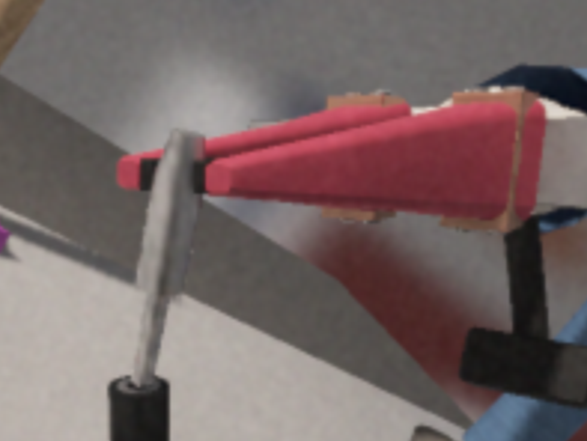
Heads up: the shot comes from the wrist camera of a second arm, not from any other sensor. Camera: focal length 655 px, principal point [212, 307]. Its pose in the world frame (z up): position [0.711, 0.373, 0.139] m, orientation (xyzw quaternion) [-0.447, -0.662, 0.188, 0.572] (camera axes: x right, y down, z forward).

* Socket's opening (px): [138, 385]
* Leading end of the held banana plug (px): [141, 382]
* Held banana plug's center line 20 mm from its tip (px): [161, 274]
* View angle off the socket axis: 69 deg
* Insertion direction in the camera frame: [-0.01, 0.97, 0.25]
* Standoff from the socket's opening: 1.5 mm
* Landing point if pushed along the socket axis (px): [141, 390]
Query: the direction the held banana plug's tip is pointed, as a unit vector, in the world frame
[-0.02, 0.41, -0.91]
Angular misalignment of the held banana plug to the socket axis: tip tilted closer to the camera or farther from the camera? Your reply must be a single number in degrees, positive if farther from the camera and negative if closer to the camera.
10
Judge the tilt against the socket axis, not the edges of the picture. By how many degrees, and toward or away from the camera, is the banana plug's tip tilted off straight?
10 degrees, away from the camera.
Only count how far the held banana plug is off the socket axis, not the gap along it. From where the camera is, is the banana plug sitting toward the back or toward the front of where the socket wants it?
front
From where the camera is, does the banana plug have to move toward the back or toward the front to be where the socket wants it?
back
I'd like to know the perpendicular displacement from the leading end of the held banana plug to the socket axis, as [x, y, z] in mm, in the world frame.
[-2.6, -0.3, -0.6]
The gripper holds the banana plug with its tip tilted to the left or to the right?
The tip is tilted to the left.
